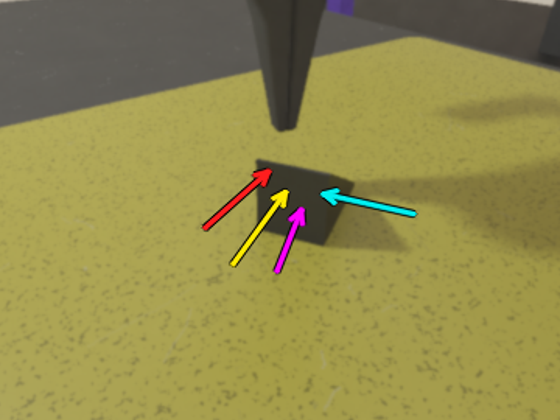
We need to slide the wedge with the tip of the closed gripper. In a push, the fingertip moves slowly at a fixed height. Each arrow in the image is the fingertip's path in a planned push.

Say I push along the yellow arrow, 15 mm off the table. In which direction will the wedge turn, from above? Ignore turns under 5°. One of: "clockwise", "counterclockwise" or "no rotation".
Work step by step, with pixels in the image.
The push goes from (233, 264) to (285, 192).
In the image, it goes mostly up.
The center of mass is at (304, 193). Projected to the push's height, it's at (305, 188).
The push's line passes left of the center of mass.
Pushing up, left of the center of mass, turns it clockwise.
Answer: clockwise
